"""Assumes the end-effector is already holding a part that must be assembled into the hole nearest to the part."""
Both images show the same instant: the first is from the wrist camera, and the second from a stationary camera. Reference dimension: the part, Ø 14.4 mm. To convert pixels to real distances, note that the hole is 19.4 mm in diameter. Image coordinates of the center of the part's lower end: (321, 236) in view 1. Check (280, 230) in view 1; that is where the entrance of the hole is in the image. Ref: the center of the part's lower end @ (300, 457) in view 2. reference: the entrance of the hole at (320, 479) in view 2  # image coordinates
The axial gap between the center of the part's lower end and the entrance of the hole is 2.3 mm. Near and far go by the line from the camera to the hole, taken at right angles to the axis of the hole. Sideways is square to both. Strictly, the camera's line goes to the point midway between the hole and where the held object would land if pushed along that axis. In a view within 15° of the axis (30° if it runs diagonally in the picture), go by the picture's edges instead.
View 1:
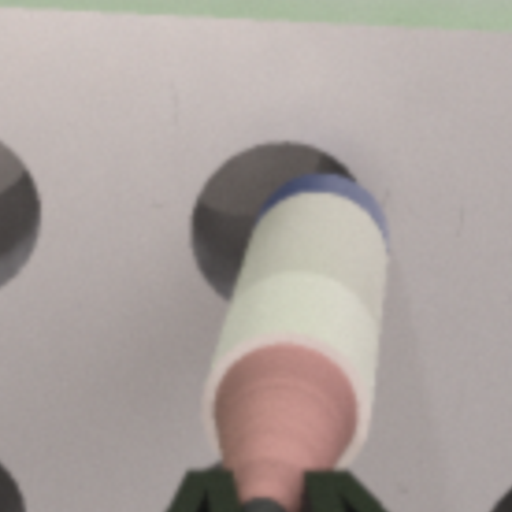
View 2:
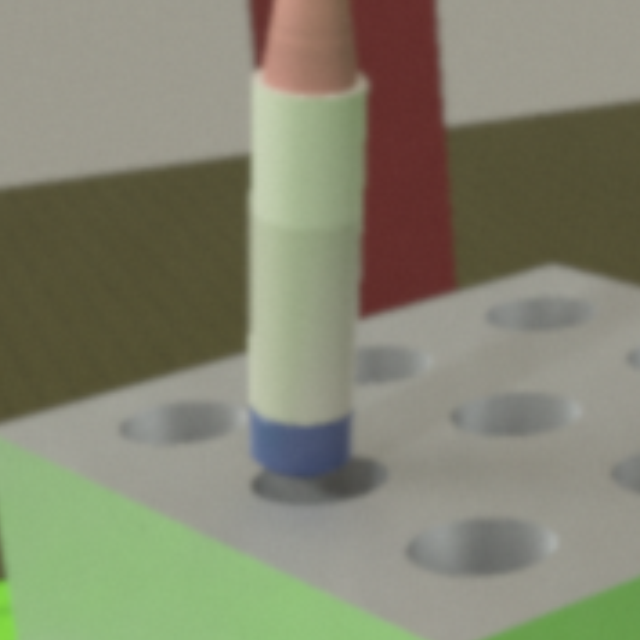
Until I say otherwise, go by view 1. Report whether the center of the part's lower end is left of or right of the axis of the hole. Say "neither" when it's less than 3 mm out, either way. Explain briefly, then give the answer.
Leading end at (321, 236), hole at (280, 230)
Gap along the axis ≈ 2.3 mm
Pushed straight in, it lands at (319, 230)
Its miss has a component of 36.1 px right
Scale that way ≈ 9.35 px/mm
Offset = 36.1 / 9.35 = 3.9 mm
=> Right
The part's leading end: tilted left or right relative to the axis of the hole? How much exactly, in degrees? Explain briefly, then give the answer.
Leading end at (321, 236)
50 mm back along its center line: (288, 396)
If it were straight, that would be at (390, 392)
The difference has a component of 95.1 px left
At about 11.59 px/mm, that's 95.1 / 11.59 = 8.2 mm
Its tail end leans asin(8.2 / 50) = 9° that way, so its leading end points right
=> 9 degrees right
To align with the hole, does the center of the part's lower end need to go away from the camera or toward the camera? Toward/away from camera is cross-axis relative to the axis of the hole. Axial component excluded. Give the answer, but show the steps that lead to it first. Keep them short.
View 1: leading end at (321, 236), hole at (280, 230)
View 2: leading end at (300, 457), hole at (320, 479)
Let g be the gap along the axis, d the offset away from view 1's camera, and s the offset to the right in view 1
s ≈ 3.9 mm
In view 1 it looks 2.3 mm out along the axis: 0.29 g + 0.96 d - 0.03 s = 2.3
In view 2 it looks 3.3 mm out along the axis: 0.94 g + 0.3 d + 0.18 s = 3.3
Solving: g = 2.2 mm, d = 1.9 mm
=> Toward
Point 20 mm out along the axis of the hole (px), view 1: (300, 283)
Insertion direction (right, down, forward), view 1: [-0.02, -0.36, 0.93]
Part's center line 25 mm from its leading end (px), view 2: (304, 290)
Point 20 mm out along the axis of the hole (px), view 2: (306, 340)
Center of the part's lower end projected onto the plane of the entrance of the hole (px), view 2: (302, 472)
